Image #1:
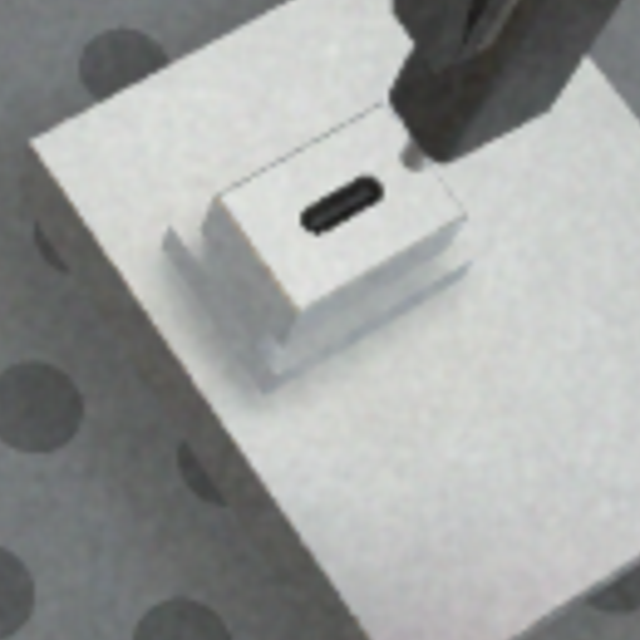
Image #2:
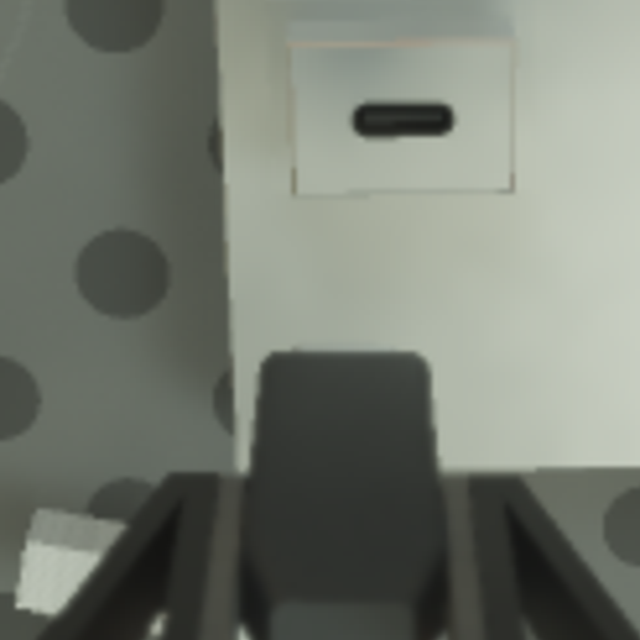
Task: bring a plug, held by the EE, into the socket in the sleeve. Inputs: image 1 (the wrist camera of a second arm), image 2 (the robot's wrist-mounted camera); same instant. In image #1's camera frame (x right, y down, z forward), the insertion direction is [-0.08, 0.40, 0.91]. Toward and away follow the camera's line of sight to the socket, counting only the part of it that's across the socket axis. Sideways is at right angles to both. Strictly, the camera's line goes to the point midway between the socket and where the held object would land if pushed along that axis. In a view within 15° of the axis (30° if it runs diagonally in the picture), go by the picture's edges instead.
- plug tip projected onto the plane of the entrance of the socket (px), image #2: (350, 212)
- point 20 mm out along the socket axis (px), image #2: (405, 193)
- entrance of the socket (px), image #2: (402, 120)
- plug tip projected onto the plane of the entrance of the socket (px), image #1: (352, 300)
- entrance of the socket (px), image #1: (342, 204)
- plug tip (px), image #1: (445, 142)
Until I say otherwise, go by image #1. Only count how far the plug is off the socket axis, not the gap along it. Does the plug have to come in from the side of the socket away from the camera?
No
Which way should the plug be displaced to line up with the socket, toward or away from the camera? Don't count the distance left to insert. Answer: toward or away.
away
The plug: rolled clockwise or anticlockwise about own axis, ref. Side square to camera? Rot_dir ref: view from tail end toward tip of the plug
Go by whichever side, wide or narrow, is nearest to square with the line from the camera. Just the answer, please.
clockwise
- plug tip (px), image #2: (345, 359)
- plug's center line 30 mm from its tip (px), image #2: (343, 553)
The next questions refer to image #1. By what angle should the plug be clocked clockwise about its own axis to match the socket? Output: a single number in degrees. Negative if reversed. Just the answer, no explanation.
-1.8
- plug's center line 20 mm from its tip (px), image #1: (518, 17)
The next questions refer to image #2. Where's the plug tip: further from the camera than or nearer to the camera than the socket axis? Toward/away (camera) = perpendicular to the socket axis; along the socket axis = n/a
further
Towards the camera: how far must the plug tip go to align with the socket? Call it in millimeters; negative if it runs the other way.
8
